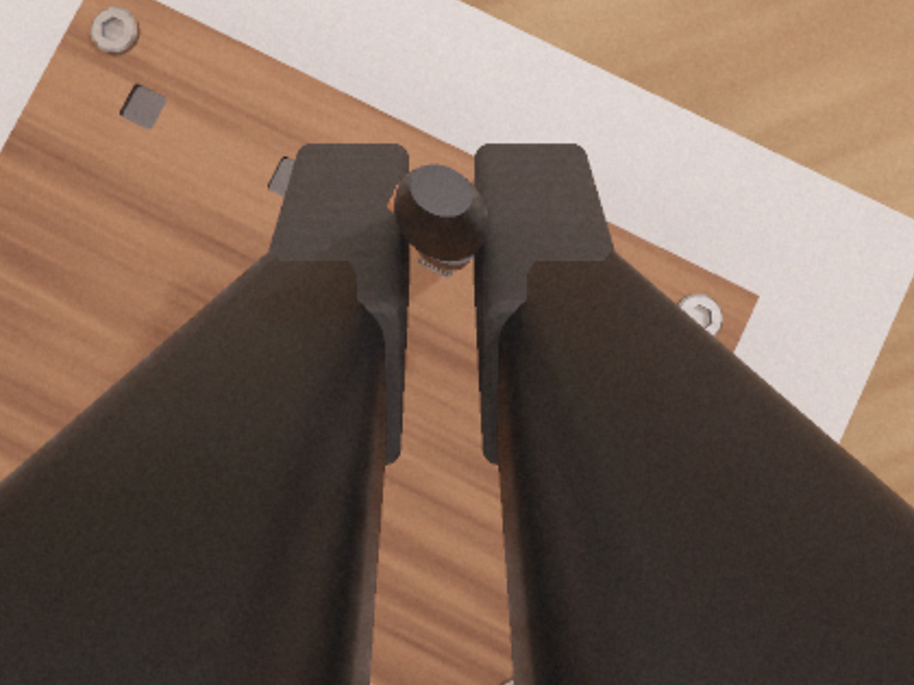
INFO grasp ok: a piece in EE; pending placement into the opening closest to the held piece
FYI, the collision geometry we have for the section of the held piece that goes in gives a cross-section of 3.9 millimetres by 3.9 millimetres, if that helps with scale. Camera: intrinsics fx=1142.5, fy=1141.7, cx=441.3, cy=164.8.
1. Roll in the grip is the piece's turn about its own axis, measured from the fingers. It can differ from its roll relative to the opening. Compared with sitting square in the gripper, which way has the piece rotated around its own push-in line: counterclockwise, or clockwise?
It has rotated clockwise, by 26 degrees.
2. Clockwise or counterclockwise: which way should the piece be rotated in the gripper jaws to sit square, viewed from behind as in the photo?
Counterclockwise
